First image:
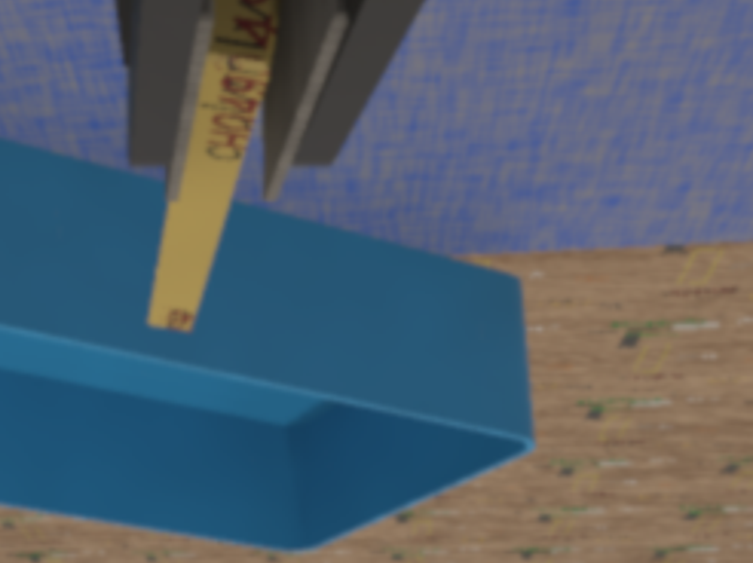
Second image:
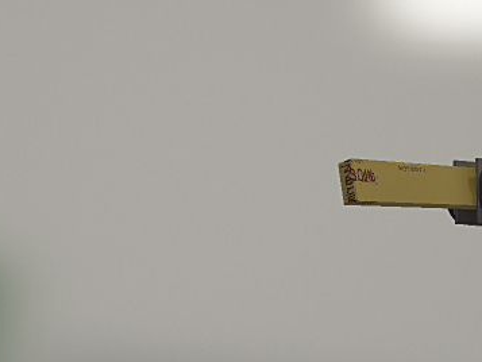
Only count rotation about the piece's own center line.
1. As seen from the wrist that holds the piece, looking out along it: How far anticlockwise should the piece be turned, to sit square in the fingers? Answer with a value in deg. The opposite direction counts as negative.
9.9
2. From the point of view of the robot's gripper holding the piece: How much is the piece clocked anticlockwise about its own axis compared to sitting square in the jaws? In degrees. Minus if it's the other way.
-9.9
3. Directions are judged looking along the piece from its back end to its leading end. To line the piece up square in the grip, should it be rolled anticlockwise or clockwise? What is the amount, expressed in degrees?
anticlockwise, 9.9°
